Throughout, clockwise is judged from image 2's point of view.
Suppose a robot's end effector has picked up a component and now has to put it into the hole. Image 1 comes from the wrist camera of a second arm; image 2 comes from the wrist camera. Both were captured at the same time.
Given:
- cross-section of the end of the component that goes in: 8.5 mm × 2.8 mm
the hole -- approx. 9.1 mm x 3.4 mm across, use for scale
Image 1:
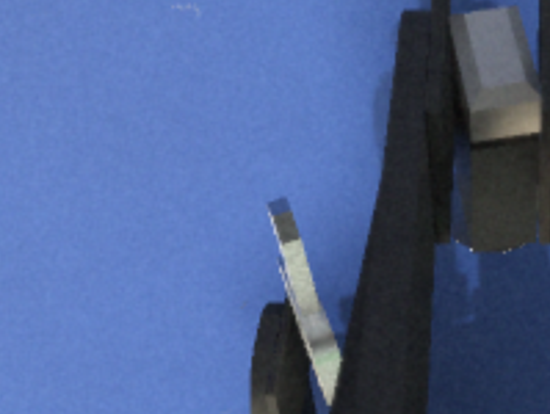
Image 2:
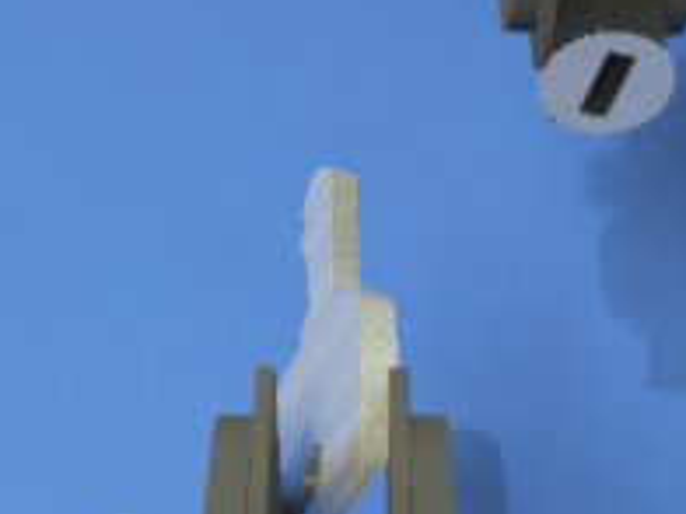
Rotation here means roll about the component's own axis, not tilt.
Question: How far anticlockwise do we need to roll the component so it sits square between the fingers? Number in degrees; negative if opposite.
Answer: 25
